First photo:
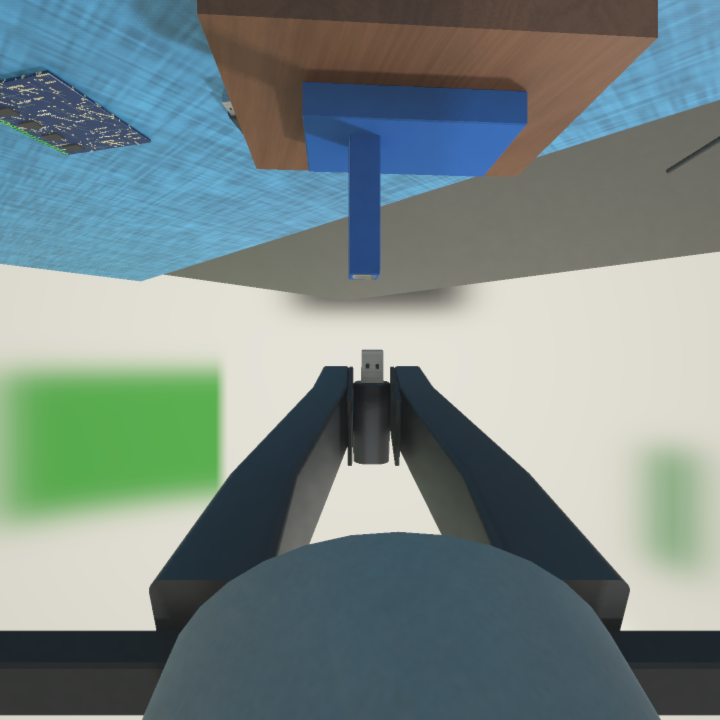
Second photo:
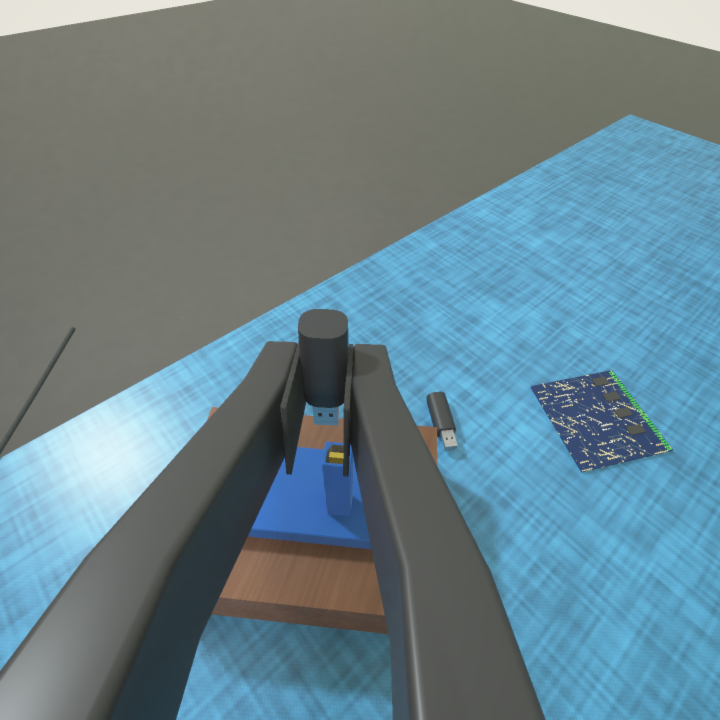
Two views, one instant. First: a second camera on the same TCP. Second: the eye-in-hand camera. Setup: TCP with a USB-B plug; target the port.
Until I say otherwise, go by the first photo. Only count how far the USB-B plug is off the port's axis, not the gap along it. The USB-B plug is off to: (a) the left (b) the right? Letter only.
b
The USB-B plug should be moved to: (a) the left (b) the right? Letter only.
a
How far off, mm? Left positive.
-3.0 mm
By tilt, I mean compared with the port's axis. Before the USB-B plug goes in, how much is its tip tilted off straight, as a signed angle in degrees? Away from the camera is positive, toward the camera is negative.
-4.8°
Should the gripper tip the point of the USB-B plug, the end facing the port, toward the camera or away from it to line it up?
Away from it
